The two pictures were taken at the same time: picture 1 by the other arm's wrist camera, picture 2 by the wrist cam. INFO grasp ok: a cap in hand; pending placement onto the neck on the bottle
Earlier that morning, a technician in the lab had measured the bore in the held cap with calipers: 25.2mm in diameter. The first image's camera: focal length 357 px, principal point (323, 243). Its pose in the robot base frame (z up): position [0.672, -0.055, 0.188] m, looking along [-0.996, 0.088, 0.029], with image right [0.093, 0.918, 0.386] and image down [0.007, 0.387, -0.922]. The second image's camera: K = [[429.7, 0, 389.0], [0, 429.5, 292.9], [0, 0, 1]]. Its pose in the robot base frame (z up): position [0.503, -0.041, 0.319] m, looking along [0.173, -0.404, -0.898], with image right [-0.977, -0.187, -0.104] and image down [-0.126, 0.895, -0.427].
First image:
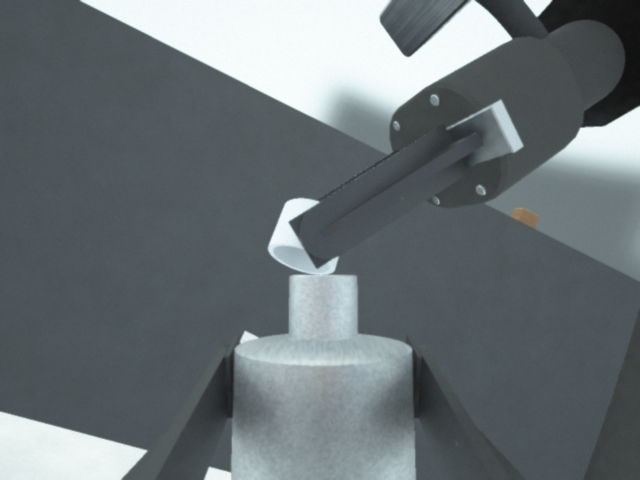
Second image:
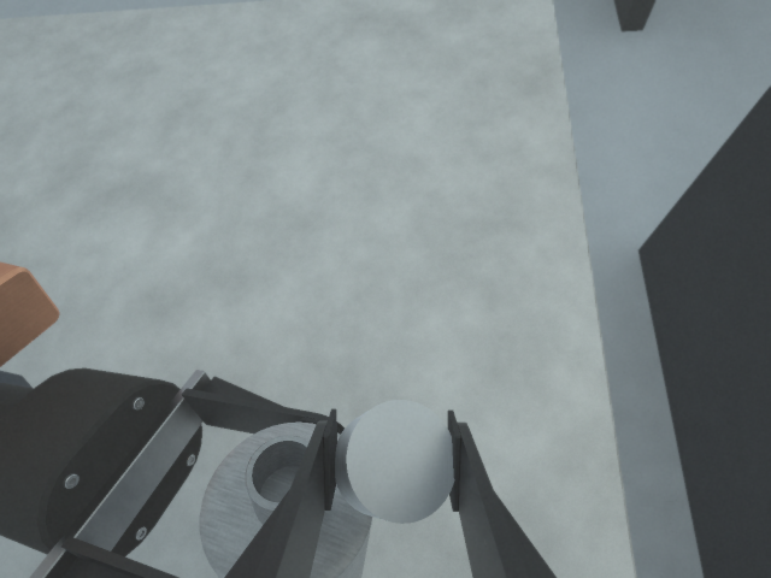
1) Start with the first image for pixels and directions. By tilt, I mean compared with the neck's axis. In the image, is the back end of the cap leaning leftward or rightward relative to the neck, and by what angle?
Rightward, 17°
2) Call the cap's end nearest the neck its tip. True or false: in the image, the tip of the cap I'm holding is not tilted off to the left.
False
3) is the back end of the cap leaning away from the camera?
yes
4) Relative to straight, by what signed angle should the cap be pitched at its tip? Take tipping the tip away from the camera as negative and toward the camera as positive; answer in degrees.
-17°
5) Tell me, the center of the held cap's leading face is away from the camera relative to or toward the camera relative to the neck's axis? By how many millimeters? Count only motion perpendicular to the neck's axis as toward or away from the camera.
away, 28 mm
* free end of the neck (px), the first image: (323, 275)
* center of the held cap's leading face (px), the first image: (301, 260)
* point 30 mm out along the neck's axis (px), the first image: (323, 190)
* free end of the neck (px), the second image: (284, 470)
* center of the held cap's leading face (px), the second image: (381, 461)
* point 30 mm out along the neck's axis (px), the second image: (275, 419)
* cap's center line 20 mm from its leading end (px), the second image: (402, 458)
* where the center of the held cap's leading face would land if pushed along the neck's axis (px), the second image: (379, 471)
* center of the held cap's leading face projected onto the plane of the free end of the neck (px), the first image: (300, 277)
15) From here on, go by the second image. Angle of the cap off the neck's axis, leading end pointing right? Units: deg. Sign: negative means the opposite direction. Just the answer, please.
-9
